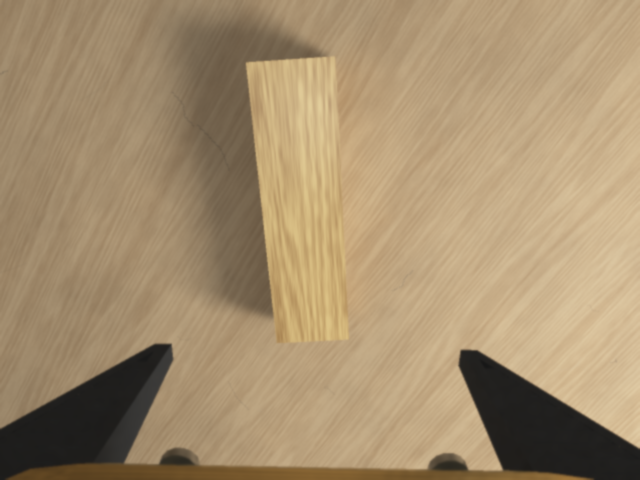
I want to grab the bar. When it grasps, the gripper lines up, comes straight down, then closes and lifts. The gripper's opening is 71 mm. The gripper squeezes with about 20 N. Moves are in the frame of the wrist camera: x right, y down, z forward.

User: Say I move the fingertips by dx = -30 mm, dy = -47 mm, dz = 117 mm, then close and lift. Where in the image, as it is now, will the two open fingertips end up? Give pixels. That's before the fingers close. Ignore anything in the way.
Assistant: [189, 201] and [328, 204]

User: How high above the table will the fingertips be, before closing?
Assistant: 13 mm

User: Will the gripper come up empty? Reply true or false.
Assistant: true

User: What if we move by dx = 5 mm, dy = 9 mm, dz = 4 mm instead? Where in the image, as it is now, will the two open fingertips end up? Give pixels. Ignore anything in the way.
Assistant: [198, 382] and [476, 388]

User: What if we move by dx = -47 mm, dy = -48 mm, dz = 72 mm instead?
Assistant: [116, 190] and [290, 194]
